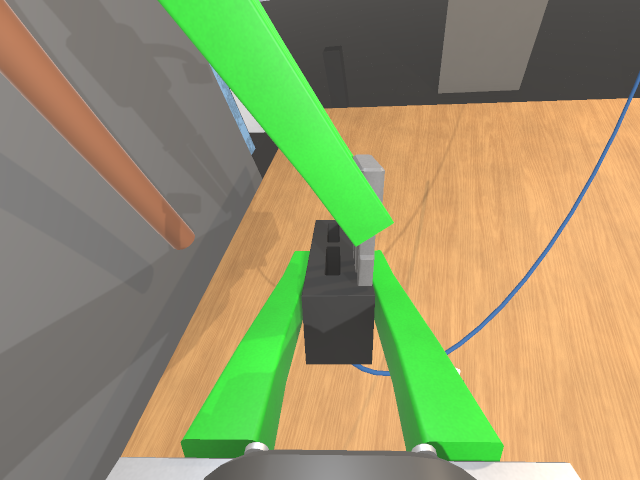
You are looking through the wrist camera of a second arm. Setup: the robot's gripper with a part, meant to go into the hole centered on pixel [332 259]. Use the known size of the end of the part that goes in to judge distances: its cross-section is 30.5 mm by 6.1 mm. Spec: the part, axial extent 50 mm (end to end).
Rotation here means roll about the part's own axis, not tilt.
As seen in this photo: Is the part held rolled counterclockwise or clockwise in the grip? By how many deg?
0°
